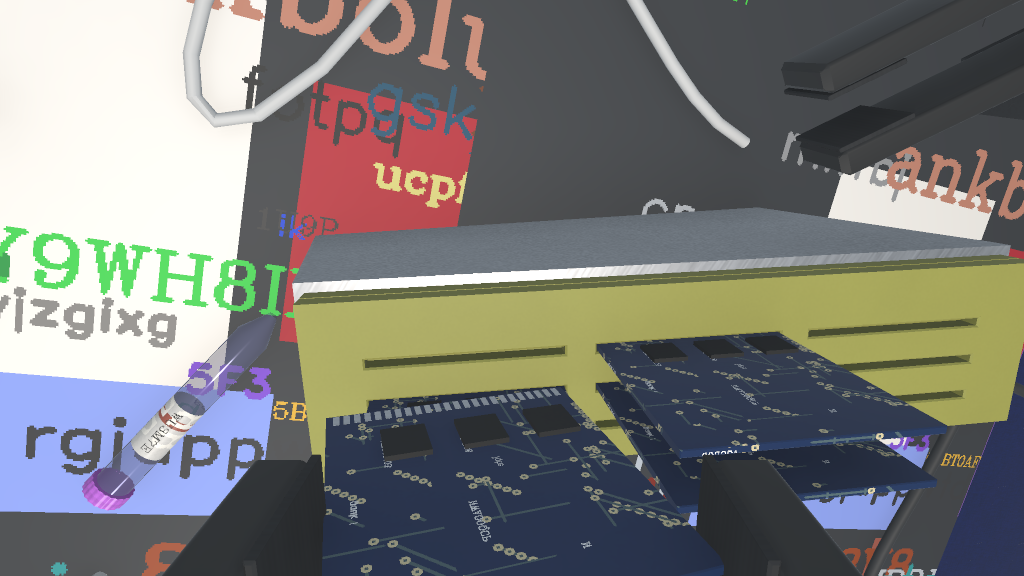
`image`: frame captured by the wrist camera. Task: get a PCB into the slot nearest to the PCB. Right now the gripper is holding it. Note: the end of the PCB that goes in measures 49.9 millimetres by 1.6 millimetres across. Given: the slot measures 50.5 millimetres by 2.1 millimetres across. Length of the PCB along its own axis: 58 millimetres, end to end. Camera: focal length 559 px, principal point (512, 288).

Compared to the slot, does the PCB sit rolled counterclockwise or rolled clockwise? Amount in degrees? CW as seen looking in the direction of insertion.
2° clockwise

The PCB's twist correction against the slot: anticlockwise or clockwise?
The twist correction is anticlockwise.

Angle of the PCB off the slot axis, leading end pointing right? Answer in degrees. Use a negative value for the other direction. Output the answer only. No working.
-10

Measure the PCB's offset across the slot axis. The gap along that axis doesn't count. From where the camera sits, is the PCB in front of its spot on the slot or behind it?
behind
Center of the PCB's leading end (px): (450, 404)
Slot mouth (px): (467, 357)
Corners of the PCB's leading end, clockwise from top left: (328, 417), (557, 386), (557, 393), (329, 424)
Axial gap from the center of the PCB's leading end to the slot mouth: 23 mm
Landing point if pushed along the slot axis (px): (448, 364)
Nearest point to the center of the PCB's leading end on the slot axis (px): (471, 397)
